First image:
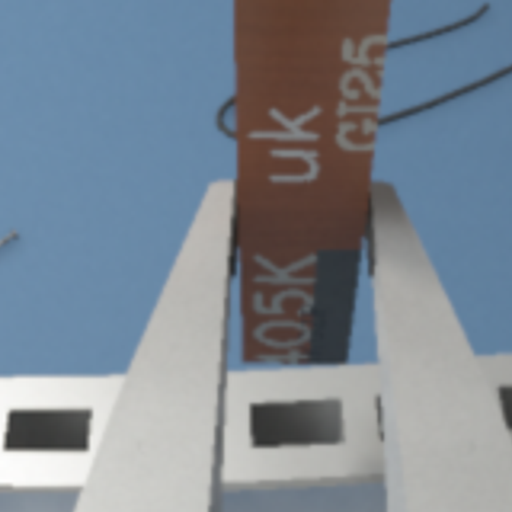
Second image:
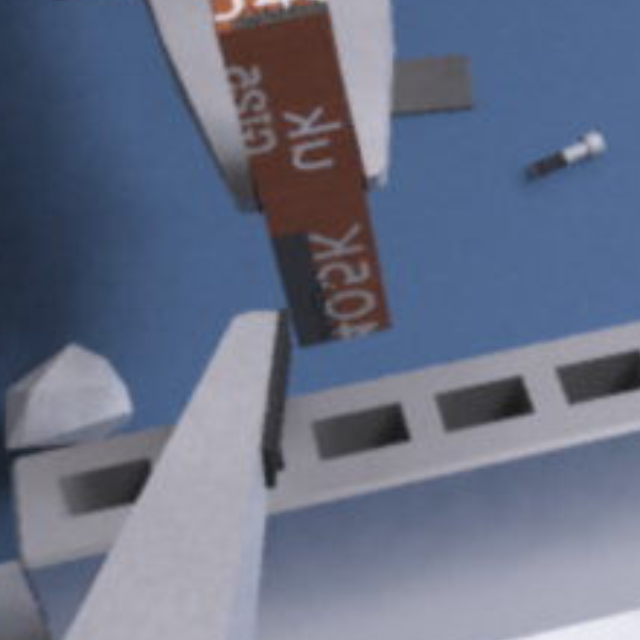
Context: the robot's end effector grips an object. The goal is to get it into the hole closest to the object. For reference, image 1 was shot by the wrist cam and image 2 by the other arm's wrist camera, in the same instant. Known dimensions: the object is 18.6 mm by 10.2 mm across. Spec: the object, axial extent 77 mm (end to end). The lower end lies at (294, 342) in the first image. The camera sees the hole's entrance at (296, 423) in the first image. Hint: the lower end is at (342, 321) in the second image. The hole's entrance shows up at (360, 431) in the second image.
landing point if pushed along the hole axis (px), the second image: (357, 425)
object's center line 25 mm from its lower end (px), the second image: (321, 231)
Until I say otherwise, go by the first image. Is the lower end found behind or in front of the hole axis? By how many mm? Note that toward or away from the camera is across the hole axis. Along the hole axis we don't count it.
in front, 1.8 mm
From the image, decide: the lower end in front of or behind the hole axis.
in front
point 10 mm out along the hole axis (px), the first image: (295, 398)
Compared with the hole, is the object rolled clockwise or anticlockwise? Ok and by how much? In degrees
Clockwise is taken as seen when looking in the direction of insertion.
clockwise, 2.4 deg
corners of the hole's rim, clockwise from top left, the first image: (249, 403), (341, 398), (345, 443), (250, 448)
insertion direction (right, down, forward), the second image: [0.05, 0.68, 0.73]
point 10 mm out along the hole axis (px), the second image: (356, 400)
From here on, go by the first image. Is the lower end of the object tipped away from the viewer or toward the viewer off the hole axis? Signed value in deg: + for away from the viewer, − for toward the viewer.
-0.1
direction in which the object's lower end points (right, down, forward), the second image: [0.10, 0.67, 0.74]
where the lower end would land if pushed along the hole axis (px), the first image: (298, 430)
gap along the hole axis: 32.1 mm
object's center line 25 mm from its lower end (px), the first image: (299, 250)
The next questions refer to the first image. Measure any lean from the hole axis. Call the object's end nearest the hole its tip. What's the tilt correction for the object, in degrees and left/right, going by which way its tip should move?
3.0° right
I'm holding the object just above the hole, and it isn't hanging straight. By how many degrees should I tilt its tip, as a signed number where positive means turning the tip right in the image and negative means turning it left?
3.0°
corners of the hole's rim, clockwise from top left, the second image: (310, 421), (400, 401), (411, 440), (320, 461)
